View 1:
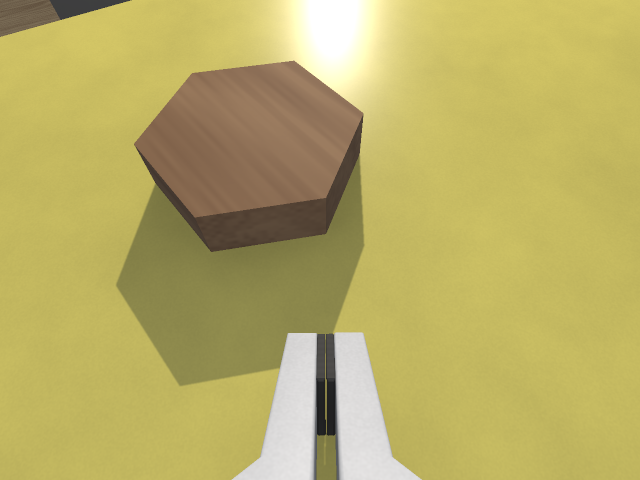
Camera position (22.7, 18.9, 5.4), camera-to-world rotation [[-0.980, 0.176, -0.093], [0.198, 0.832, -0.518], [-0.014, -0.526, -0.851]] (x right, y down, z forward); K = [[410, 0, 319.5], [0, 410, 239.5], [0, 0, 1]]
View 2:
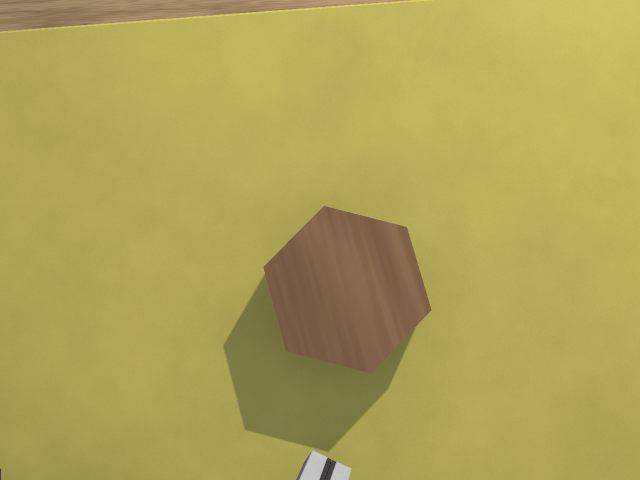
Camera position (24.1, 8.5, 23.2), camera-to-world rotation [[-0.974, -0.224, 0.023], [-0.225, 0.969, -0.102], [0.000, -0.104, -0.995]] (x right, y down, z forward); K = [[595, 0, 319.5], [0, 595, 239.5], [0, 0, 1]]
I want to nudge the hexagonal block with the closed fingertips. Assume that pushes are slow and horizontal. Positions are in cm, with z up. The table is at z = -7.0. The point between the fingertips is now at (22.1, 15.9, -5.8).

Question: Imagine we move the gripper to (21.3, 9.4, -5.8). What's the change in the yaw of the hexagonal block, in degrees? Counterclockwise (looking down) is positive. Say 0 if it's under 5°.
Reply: 11

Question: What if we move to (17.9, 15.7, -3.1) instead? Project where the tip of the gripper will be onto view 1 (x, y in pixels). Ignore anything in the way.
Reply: (502, 284)

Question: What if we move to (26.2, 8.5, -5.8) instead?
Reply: (169, 178)

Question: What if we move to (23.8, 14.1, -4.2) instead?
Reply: (244, 290)
